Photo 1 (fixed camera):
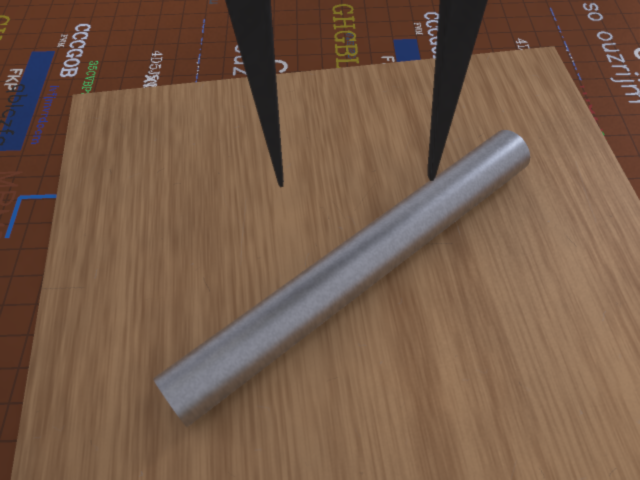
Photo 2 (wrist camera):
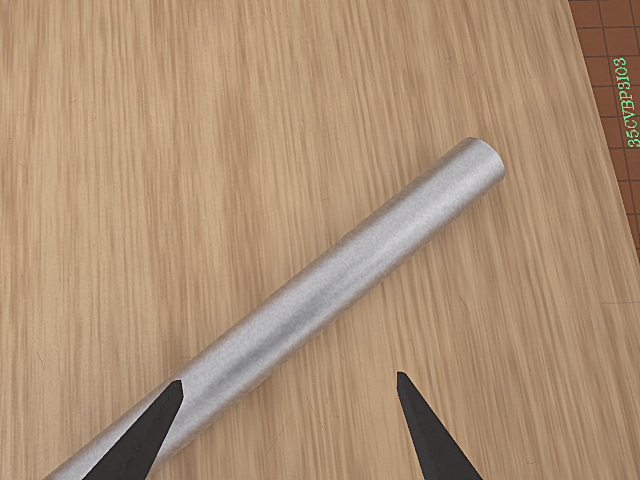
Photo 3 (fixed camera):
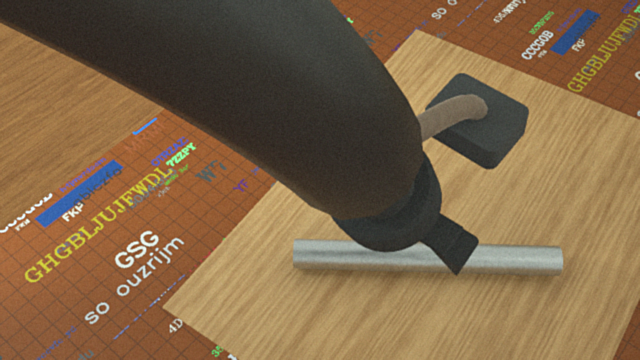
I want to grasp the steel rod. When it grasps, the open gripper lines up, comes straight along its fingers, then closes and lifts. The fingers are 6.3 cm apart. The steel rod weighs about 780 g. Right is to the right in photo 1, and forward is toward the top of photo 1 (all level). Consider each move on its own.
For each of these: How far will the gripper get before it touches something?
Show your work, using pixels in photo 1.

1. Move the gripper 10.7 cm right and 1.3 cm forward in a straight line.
Path of the gripper's tip: (356, 180) to (595, 154)
Height above the table: 5.0 cm to 5.0 cm
Nothing is in the way.
Answer: All the way

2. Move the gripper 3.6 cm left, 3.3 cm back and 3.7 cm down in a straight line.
Path of the gripper's tip: (356, 180) to (278, 288)
Height above the table: 5.0 cm to 1.3 cm
After 4.2 cm, a finger hits the steel rod at (371, 249).
Answer: About 4.2 cm
